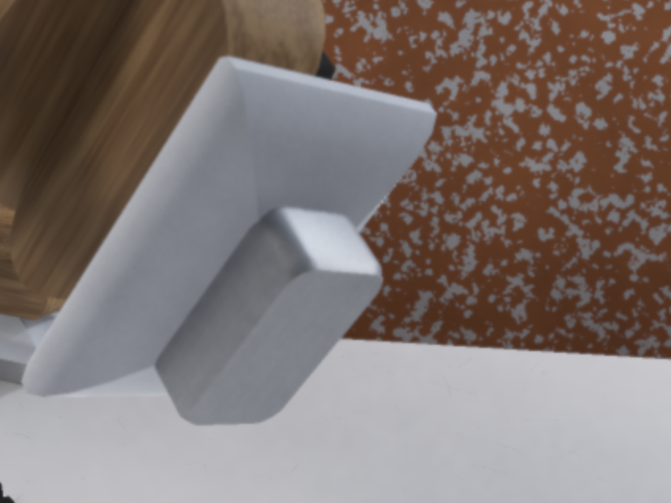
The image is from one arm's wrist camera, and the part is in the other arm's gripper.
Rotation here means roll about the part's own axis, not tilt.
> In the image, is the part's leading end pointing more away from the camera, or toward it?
Toward

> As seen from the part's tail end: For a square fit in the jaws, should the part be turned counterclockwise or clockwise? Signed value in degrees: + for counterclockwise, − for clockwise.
-15

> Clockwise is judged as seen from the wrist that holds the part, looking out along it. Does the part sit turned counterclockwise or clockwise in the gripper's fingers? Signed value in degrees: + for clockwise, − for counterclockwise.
-15
